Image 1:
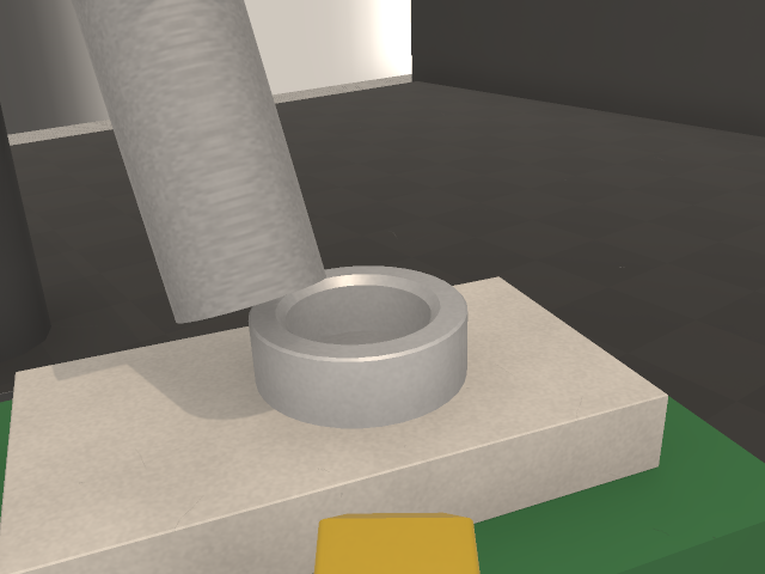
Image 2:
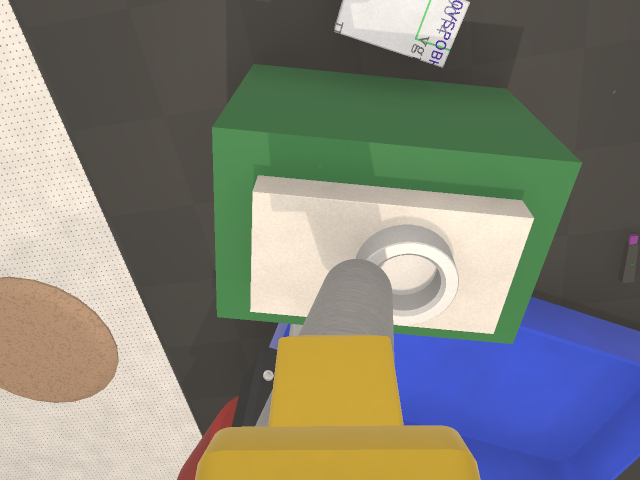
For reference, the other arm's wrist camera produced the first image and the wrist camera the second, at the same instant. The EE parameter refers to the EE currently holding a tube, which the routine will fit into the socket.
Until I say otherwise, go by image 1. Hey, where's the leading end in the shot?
(252, 298)
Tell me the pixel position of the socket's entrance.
(357, 306)
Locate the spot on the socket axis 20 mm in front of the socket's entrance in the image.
(351, 180)
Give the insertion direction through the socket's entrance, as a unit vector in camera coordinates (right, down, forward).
[0.04, 0.91, 0.41]
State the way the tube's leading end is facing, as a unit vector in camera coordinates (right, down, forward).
[0.28, 0.95, 0.12]
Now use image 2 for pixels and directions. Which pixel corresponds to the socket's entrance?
(406, 286)
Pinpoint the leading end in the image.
(356, 293)
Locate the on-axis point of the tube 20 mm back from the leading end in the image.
(352, 313)
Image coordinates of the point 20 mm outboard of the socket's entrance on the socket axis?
(414, 327)
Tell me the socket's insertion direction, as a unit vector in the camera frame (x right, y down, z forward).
[0.04, -0.52, 0.85]
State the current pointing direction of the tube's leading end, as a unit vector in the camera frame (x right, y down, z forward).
[0.13, -0.18, 0.97]
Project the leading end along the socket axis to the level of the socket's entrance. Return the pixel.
(356, 283)
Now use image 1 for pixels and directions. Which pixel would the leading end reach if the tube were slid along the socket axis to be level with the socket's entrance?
(255, 328)
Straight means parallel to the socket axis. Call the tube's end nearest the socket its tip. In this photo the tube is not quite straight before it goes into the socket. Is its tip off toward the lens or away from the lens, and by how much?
Toward the lens, 18°
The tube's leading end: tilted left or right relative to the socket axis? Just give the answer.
Right
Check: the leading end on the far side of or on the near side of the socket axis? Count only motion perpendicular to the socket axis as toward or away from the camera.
Near side
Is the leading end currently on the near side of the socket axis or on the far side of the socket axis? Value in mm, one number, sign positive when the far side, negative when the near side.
-4.9
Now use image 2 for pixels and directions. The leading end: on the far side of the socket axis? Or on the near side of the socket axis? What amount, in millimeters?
Near side, 3.0 mm
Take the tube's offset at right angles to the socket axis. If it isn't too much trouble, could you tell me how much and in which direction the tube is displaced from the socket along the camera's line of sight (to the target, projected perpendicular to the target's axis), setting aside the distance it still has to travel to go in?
3.0 mm toward the camera
